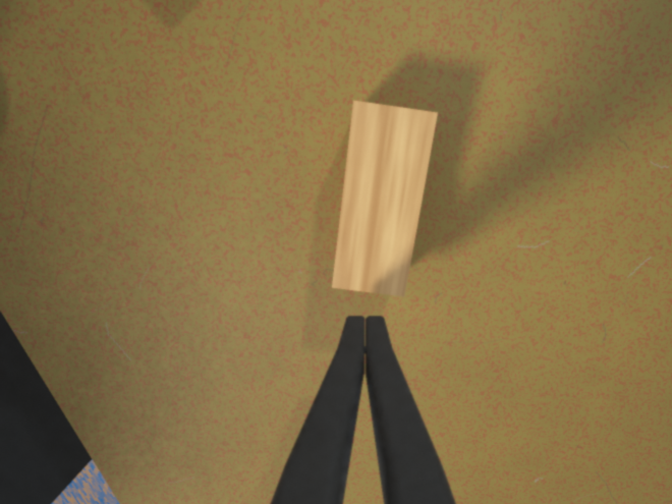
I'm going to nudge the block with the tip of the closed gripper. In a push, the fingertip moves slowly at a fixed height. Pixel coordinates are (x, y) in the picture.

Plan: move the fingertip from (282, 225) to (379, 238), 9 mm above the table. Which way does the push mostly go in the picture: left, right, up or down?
right

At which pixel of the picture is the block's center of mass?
(379, 202)

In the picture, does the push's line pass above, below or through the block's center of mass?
Below it

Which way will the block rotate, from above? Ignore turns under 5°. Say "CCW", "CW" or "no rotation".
CCW
